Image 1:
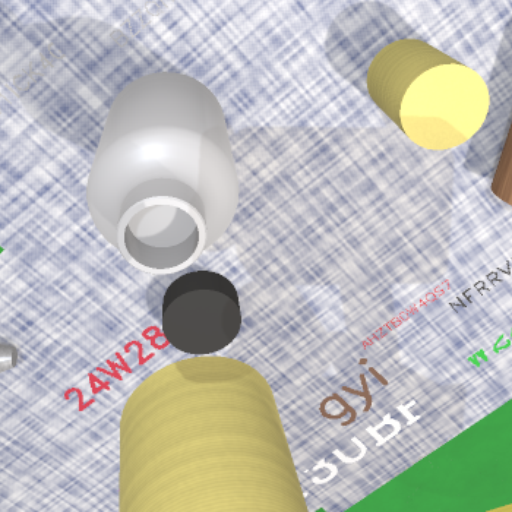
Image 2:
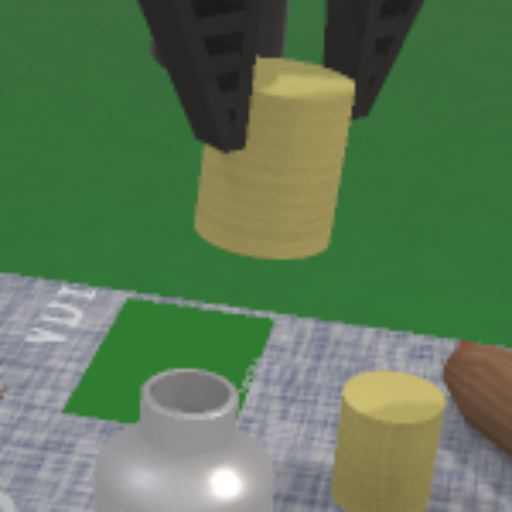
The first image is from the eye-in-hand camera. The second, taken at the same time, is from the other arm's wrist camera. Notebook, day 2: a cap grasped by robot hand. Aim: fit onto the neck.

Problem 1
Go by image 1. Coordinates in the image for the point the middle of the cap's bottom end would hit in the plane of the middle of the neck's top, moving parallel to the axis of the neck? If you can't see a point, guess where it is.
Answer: x=192, y=275

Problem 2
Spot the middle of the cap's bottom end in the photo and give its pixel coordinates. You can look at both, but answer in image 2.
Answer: x=261, y=233

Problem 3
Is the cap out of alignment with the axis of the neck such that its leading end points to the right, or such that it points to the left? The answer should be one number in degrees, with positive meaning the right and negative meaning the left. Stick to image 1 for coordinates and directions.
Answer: -4.8

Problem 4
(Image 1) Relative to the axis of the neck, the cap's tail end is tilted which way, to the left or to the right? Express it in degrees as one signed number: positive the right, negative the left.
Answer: 4.8

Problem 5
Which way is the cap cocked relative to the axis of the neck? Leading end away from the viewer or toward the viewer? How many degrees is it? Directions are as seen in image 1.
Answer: away, 0.6 degrees

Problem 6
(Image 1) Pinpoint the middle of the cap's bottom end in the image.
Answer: x=198, y=417

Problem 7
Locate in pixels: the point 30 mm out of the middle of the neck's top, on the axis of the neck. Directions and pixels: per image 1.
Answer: x=157, y=330

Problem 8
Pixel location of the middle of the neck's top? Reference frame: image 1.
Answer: x=161, y=237

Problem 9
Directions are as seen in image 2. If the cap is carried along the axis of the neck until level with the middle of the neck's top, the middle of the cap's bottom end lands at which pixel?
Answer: x=247, y=405

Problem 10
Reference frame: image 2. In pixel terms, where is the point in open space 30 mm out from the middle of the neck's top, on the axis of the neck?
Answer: x=198, y=263

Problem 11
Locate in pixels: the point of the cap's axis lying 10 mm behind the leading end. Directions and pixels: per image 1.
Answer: x=206, y=472

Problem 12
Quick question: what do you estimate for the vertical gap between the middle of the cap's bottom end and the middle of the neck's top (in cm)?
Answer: 3.93 cm

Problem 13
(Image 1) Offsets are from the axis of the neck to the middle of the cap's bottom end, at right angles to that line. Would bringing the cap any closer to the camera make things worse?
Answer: No

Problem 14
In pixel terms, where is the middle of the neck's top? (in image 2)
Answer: x=190, y=392
